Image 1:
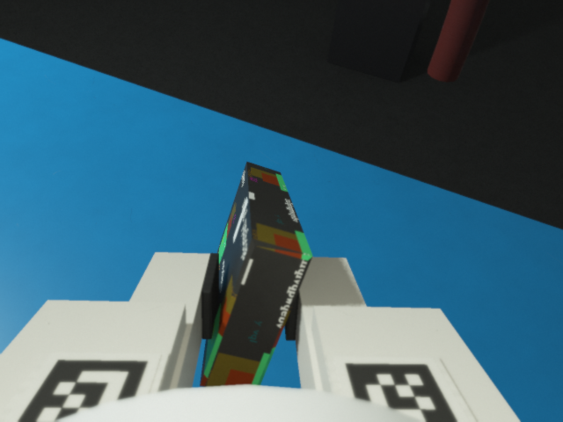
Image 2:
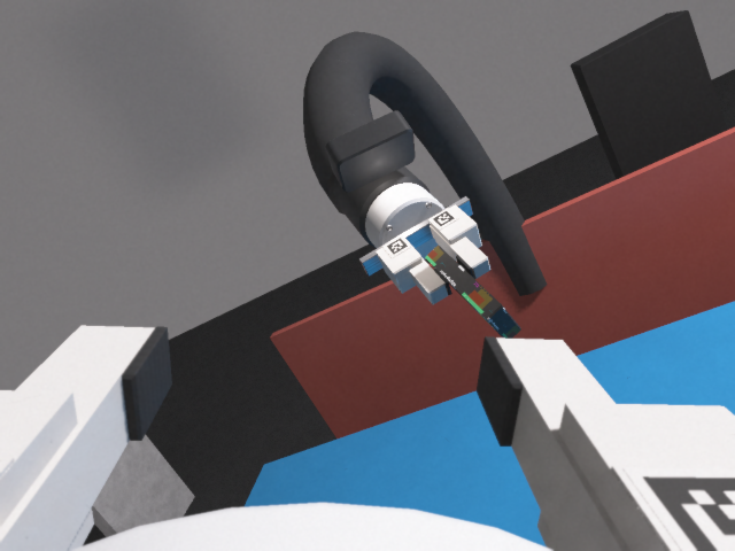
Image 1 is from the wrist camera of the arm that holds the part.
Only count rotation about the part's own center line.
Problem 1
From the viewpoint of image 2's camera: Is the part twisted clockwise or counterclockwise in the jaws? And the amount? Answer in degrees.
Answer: counterclockwise, 16 degrees
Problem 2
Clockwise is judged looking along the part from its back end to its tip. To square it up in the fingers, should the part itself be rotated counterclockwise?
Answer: yes
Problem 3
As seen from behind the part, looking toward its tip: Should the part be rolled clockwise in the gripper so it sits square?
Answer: no
